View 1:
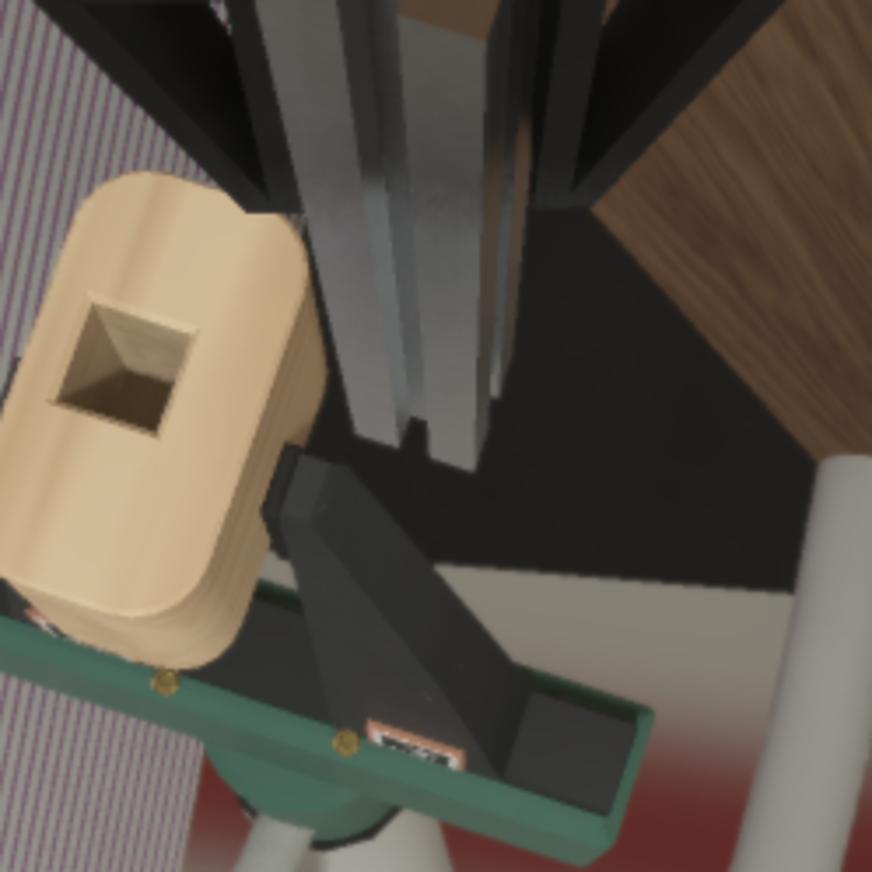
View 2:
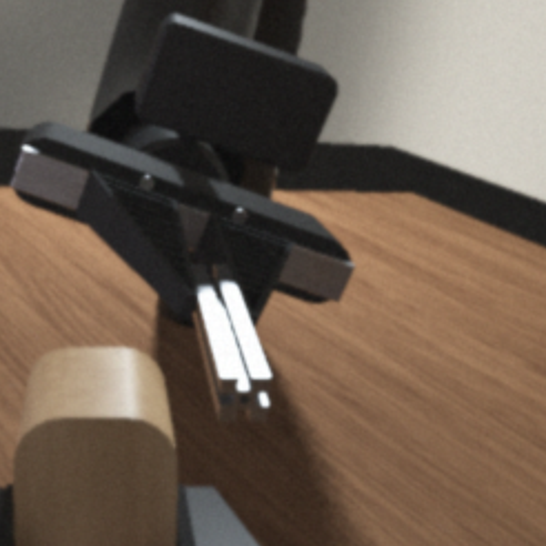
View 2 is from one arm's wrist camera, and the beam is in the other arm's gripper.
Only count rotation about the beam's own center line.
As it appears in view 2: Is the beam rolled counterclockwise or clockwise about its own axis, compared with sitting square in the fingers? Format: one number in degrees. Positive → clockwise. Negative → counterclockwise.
-19
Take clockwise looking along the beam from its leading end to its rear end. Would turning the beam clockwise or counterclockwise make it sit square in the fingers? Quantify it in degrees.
19 deg clockwise
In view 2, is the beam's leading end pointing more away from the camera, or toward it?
Toward
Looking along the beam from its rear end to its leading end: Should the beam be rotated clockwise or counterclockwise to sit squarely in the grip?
Counterclockwise
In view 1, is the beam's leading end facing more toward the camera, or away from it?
Away
